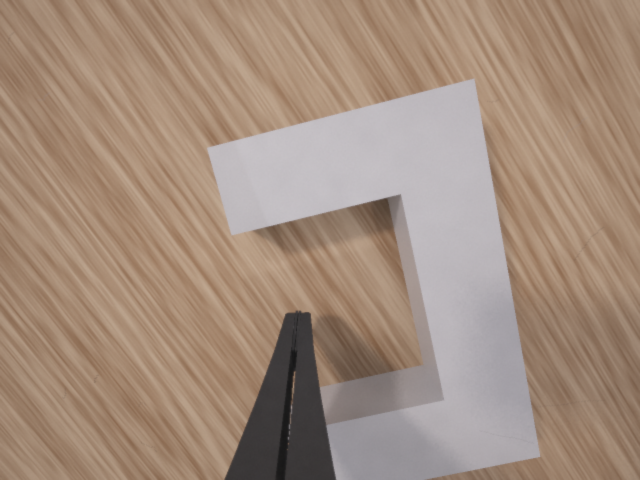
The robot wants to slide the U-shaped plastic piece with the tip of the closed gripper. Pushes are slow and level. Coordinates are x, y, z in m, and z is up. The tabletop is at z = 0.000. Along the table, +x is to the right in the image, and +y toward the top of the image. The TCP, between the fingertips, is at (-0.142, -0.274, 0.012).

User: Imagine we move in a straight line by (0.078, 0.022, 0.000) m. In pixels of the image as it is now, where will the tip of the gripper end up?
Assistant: (532, 259)

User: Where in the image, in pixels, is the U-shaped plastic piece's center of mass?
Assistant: (399, 294)

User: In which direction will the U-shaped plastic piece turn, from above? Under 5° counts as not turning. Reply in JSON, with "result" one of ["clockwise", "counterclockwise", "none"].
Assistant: {"result": "none"}
